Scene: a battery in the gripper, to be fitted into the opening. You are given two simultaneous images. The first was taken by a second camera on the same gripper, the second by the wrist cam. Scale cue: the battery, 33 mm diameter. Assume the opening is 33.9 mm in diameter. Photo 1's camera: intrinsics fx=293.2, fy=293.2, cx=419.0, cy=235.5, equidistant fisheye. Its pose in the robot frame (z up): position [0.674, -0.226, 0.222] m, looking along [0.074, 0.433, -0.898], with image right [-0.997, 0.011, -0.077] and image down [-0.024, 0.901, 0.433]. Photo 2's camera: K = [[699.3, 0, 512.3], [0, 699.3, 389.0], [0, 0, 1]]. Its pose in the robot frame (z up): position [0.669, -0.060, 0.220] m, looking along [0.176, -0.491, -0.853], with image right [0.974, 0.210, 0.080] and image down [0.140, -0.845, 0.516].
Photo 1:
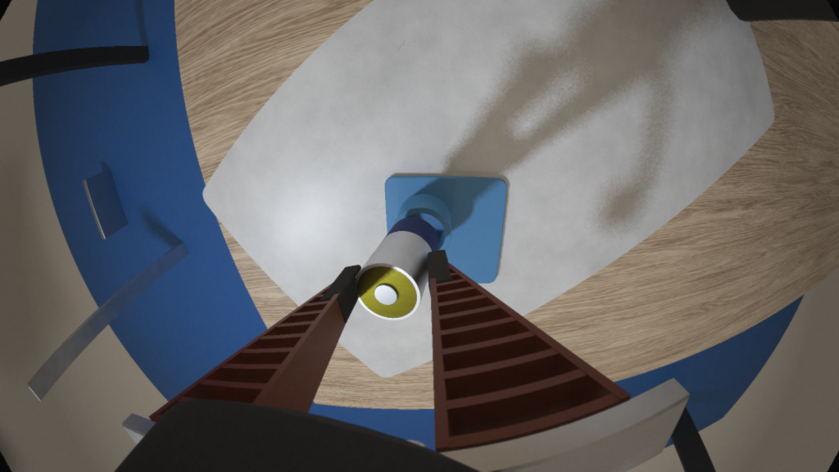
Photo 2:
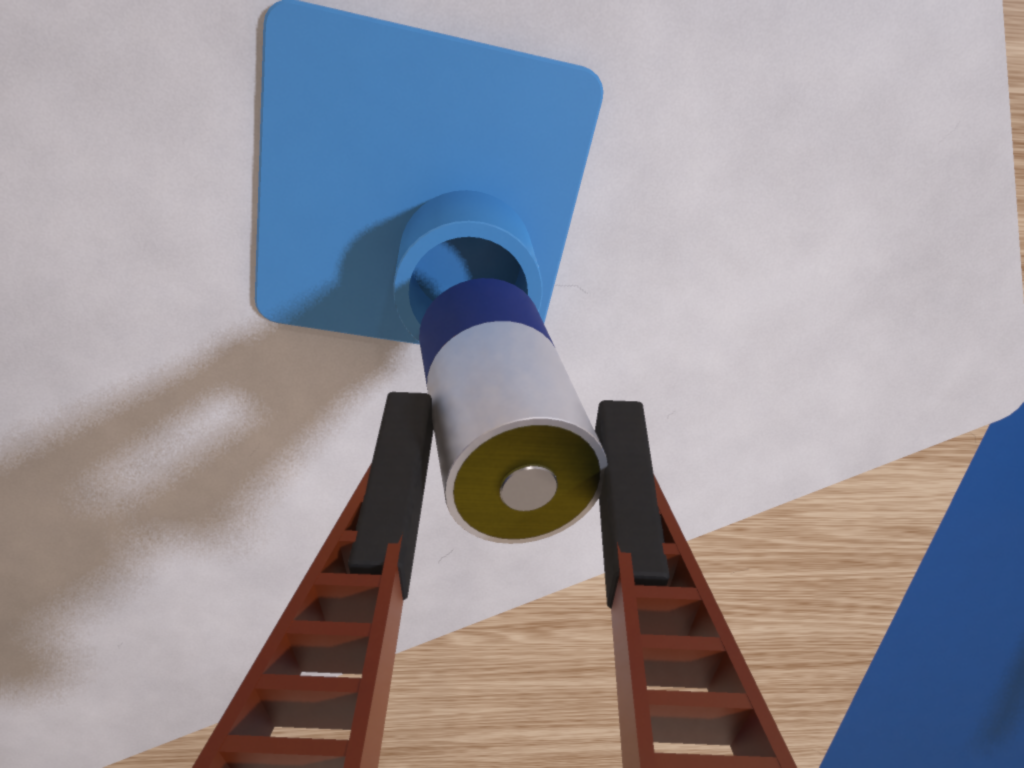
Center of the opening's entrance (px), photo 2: [468, 294]
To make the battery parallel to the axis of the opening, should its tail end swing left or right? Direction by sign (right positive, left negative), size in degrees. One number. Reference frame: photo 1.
7
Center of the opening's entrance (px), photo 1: [421, 235]
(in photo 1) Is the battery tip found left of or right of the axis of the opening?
Left
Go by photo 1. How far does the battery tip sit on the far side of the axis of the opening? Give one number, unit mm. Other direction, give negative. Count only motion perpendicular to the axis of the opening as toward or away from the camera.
-3.2
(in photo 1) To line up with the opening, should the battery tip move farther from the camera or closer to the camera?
Farther
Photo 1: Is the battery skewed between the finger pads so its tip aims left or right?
Right
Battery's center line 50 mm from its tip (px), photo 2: [517, 450]
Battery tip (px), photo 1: [413, 240]
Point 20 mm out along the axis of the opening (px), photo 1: [418, 248]
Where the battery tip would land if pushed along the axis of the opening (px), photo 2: [478, 308]
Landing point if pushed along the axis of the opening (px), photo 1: [416, 230]
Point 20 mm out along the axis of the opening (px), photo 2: [470, 325]
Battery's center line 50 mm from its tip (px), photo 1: [392, 281]
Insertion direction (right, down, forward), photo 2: [-0.08, -0.52, 0.85]
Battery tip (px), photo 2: [480, 333]
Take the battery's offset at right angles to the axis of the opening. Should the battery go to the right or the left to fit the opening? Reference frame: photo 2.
It should go to the left.
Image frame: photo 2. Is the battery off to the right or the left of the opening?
It's off to the right.
